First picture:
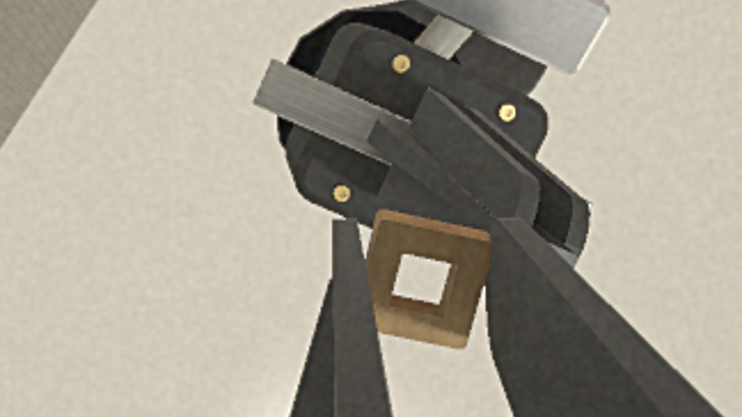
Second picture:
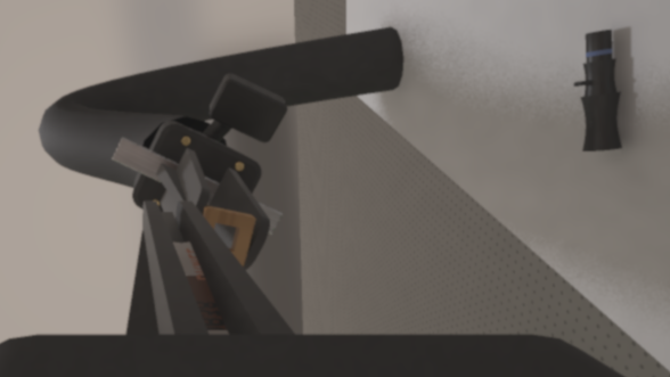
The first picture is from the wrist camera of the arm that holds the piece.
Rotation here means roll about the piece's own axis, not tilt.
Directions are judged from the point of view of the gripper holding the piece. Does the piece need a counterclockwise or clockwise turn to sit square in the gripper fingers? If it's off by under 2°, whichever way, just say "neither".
counterclockwise

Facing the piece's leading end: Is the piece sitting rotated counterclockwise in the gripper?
yes

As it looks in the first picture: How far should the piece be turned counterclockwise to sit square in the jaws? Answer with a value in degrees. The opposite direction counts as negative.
13

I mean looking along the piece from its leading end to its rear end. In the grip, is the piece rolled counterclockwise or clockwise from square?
counterclockwise
